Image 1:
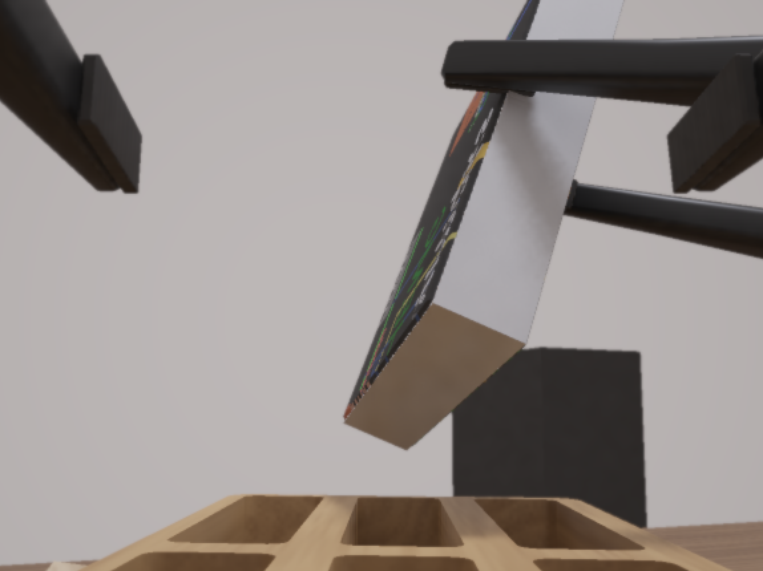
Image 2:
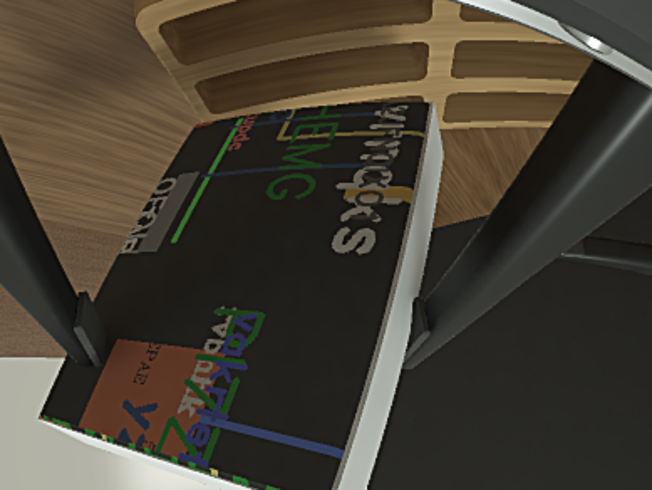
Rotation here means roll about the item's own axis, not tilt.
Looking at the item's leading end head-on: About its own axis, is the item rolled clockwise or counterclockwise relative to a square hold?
clockwise

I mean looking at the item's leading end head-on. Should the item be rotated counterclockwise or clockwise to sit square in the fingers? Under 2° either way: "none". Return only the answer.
counterclockwise
